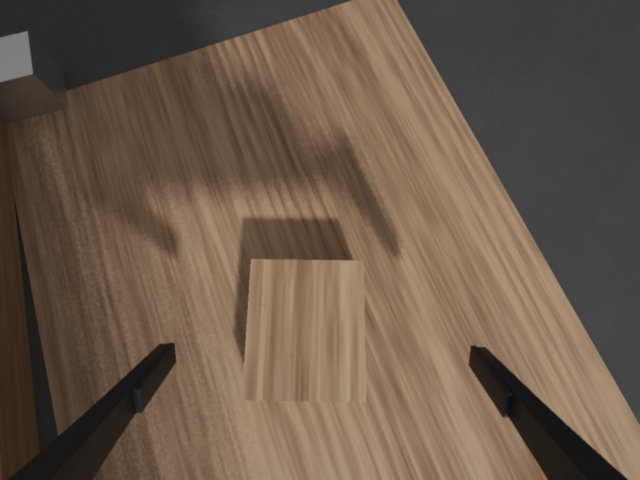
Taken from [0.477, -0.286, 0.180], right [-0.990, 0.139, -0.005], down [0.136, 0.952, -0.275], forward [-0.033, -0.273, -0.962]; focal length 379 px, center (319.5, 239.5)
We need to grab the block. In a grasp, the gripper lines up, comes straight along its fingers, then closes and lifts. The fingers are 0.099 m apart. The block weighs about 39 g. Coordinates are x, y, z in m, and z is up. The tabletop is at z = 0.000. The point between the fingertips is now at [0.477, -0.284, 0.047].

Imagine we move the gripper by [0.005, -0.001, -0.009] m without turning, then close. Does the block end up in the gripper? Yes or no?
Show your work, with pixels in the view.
Open fingertips: [172, 351] and [446, 354]
Their height above the table: 0.037 m
Way in: clear.
Between the pads: nothing. They close 0.012 m short of it.
Answer: No

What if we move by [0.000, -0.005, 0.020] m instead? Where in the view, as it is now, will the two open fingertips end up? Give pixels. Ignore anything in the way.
[150, 333] and [490, 337]

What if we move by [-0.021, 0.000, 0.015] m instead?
[225, 342] and [554, 346]

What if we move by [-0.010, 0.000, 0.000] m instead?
[204, 347] and [496, 350]
